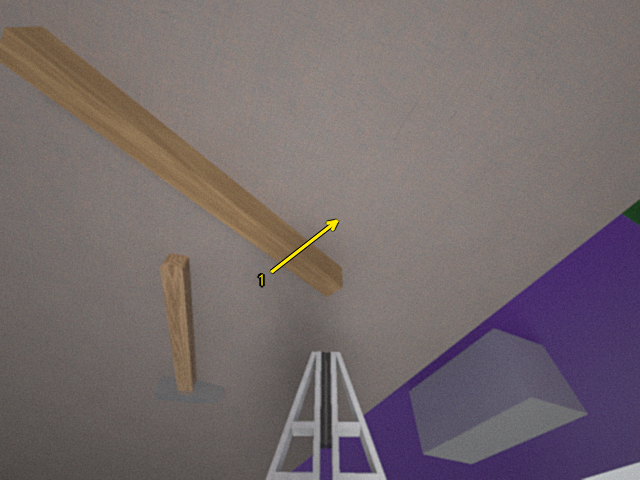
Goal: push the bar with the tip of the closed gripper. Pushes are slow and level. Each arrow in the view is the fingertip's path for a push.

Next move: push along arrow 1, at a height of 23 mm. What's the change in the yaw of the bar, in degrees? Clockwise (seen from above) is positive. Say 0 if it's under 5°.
-25

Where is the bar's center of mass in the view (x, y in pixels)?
[216, 192]
